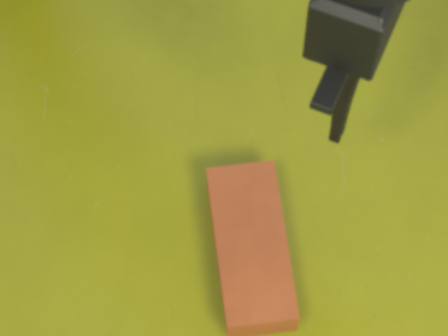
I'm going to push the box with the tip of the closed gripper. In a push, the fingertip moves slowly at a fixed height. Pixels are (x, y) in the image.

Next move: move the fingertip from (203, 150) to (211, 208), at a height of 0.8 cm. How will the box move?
It slides, and turns counterclockwise by about 10° (seen from above).
